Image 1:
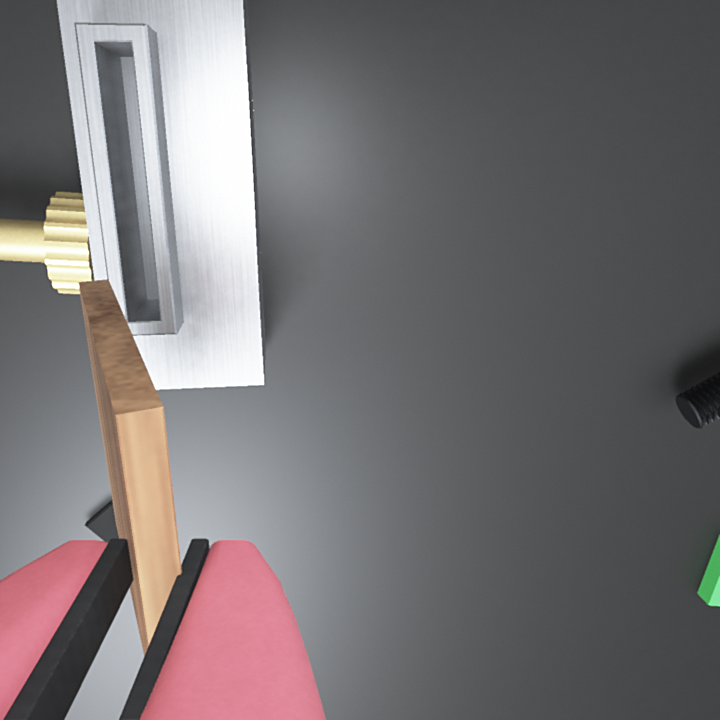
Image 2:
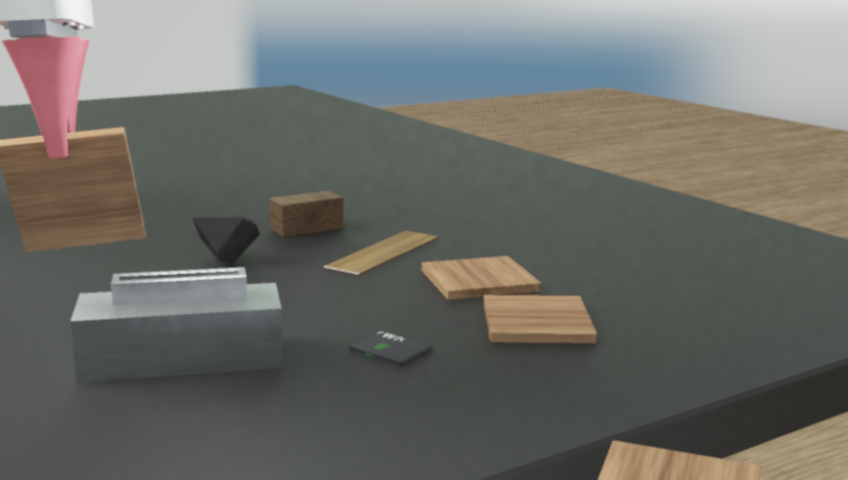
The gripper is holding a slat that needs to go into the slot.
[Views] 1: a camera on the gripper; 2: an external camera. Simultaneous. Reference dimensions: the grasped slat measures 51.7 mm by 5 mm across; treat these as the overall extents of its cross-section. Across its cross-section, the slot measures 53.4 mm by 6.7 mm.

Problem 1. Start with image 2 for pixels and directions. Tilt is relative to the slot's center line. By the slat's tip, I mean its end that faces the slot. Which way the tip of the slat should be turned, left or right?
It should be turned to the left.
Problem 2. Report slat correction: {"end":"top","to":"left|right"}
{"end":"top","to":"right"}
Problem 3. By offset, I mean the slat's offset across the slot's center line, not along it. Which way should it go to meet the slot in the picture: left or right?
Right
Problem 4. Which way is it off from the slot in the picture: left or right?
Left
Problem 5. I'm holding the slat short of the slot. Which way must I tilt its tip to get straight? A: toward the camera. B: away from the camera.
A
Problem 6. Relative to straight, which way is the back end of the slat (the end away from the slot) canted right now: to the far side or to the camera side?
Camera side
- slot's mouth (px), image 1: [129, 190]
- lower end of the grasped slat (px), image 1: [112, 410]
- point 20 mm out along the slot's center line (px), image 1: [103, 198]
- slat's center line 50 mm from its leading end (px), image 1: [157, 574]
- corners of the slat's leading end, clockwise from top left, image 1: [78, 281], [108, 278], [141, 517], [116, 523]
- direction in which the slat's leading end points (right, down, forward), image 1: [-0.43, -0.37, 0.82]
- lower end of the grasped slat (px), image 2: [86, 242]
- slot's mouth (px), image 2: [179, 274]
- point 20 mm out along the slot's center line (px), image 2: [177, 232]
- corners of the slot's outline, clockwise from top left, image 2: [119, 275], [238, 269], [239, 273], [118, 280]
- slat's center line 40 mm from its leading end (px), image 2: [67, 166]
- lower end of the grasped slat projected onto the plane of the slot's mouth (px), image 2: [89, 276]
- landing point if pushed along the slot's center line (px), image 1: [130, 381]
